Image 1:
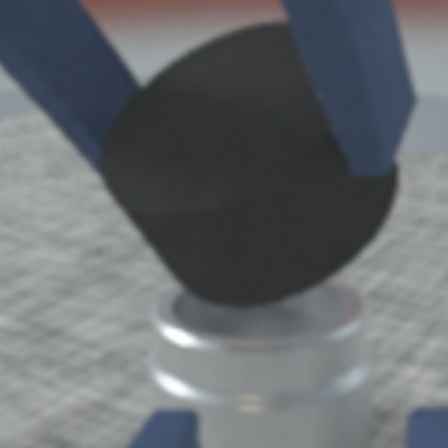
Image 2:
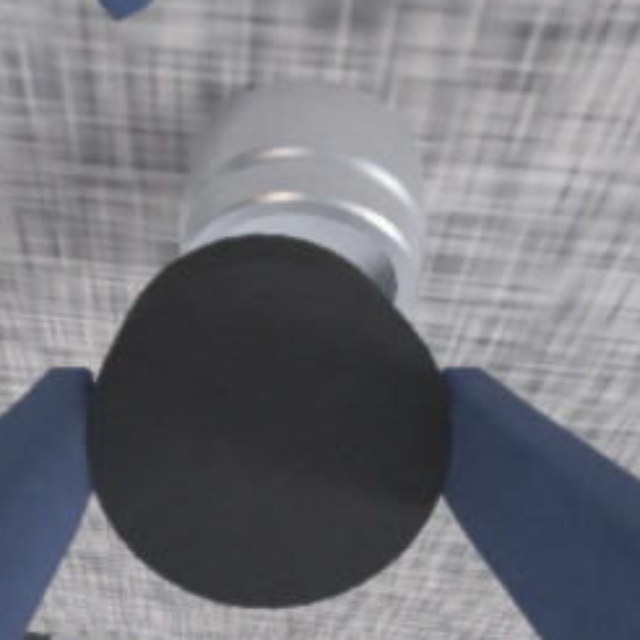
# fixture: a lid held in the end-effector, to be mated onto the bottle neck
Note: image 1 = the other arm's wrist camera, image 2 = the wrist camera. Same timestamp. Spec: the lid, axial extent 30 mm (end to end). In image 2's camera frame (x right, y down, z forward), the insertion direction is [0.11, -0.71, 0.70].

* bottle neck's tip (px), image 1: (259, 303)
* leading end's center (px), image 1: (277, 204)
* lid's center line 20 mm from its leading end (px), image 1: (241, 143)
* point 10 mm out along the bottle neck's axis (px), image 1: (258, 264)
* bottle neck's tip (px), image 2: (296, 288)
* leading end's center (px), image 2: (260, 380)
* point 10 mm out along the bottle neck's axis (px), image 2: (294, 323)
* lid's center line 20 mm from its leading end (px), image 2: (265, 418)
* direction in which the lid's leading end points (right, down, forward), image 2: [0.00, -0.18, 0.98]
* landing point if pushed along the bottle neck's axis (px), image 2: (270, 285)
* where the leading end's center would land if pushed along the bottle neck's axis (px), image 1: (279, 307)
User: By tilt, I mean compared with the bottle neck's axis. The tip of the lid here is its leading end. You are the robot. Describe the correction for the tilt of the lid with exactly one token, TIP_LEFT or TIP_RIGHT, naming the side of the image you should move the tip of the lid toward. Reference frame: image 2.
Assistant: TIP_RIGHT
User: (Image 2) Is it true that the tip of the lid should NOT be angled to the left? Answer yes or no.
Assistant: yes
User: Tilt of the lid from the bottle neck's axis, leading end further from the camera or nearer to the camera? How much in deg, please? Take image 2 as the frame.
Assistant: further, 35°
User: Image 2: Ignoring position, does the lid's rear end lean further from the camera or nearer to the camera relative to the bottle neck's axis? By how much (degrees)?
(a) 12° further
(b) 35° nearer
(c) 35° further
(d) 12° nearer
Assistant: b
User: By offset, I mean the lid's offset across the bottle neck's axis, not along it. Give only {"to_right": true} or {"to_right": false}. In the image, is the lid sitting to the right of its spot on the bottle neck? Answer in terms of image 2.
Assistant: {"to_right": false}
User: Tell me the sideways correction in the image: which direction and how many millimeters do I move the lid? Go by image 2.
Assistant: Right, 5.7 mm
